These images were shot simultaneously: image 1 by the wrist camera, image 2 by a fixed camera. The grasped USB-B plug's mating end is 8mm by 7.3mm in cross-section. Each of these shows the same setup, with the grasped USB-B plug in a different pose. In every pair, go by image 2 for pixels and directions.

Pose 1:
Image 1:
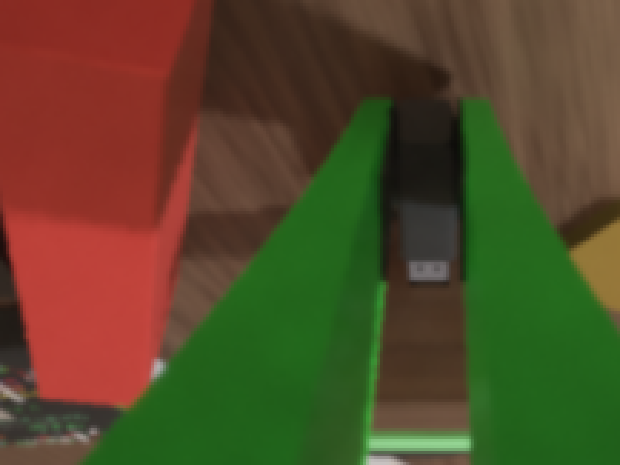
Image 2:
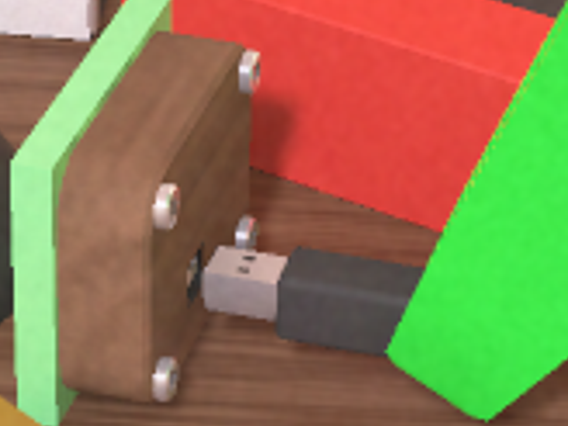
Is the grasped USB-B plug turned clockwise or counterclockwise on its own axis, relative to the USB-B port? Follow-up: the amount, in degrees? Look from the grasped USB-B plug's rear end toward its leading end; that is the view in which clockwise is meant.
0°
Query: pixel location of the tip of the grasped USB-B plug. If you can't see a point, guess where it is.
(210, 278)
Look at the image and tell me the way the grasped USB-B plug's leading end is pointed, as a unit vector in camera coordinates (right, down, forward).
[-0.97, -0.19, 0.18]

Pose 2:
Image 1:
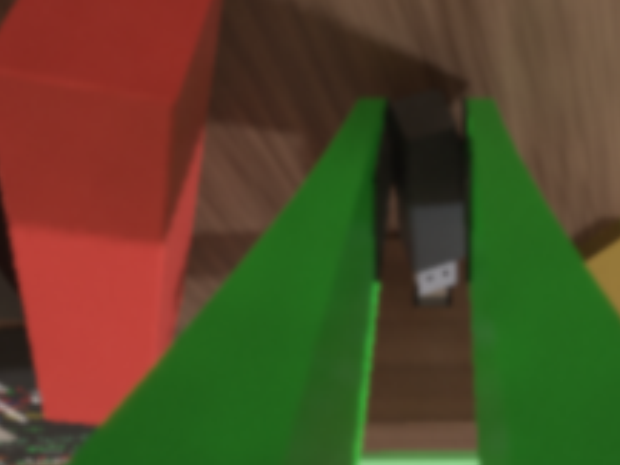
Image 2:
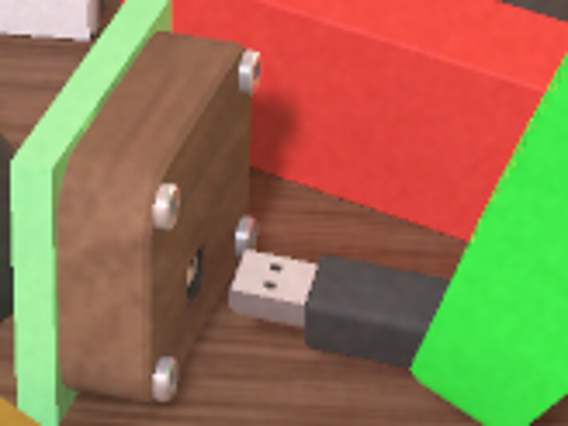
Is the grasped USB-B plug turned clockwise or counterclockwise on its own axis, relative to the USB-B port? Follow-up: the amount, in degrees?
19° counterclockwise
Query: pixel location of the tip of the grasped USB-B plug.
(237, 284)
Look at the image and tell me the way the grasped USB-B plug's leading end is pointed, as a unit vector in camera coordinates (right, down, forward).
[-0.97, -0.22, 0.14]

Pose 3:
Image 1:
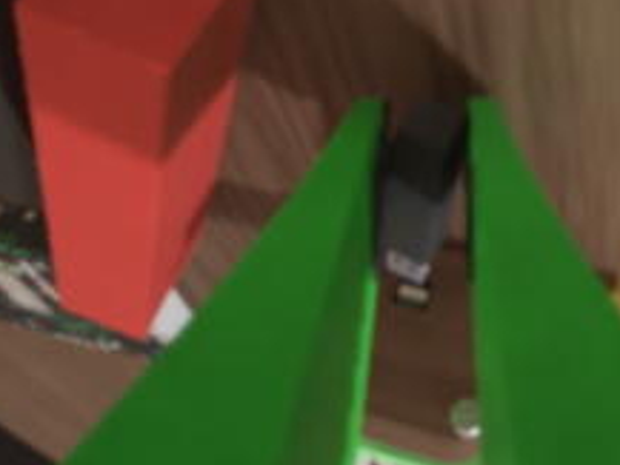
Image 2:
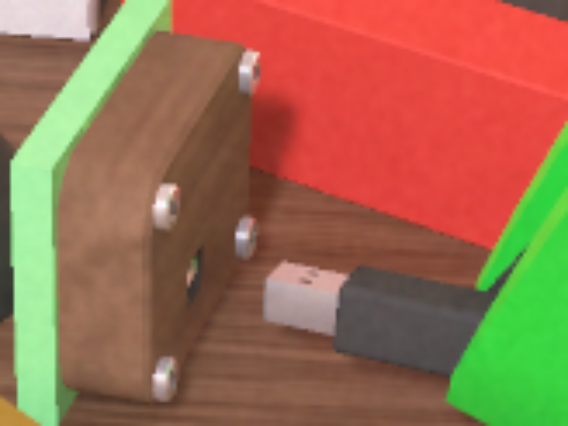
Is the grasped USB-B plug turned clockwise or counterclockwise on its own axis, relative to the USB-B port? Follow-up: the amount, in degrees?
10° clockwise
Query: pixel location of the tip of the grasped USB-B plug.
(271, 292)
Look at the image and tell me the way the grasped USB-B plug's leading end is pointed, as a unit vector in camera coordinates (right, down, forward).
[-0.95, -0.23, 0.22]

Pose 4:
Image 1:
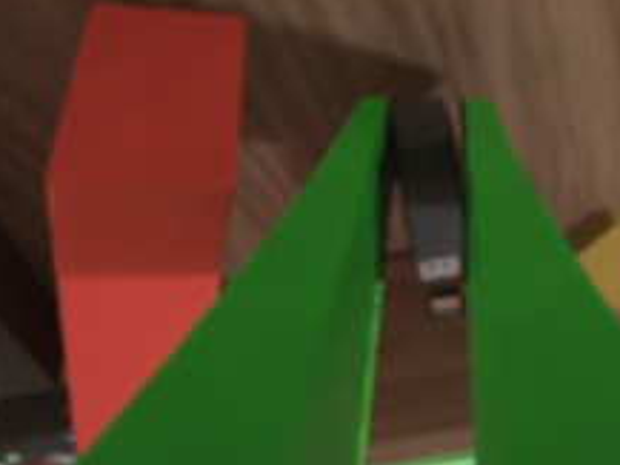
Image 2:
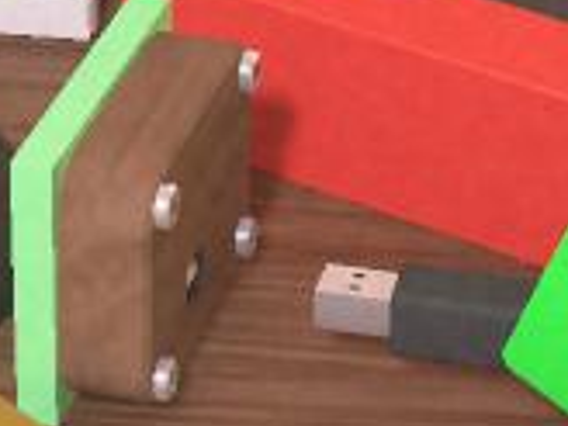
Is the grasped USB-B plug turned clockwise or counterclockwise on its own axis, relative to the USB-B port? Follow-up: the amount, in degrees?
0°
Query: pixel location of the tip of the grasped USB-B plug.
(319, 297)
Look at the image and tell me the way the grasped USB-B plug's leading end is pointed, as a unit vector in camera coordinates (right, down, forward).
[-0.98, -0.16, 0.16]

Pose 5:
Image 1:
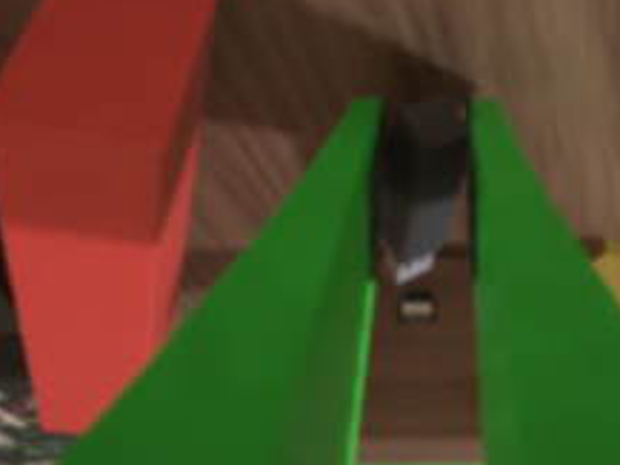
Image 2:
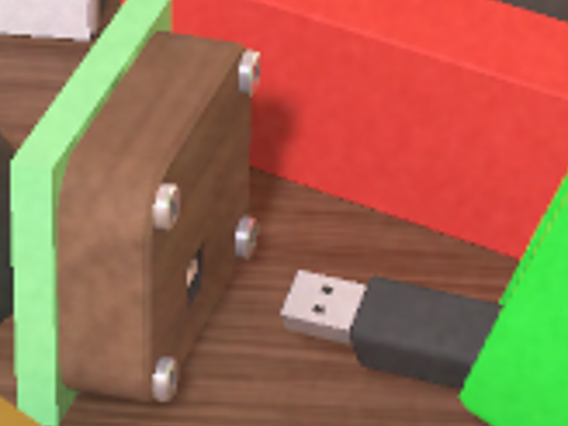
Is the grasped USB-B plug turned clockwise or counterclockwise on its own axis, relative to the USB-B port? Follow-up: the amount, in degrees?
30° counterclockwise
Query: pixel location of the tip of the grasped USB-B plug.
(292, 303)
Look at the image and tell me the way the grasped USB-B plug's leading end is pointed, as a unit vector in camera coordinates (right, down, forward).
[-0.92, -0.25, 0.29]
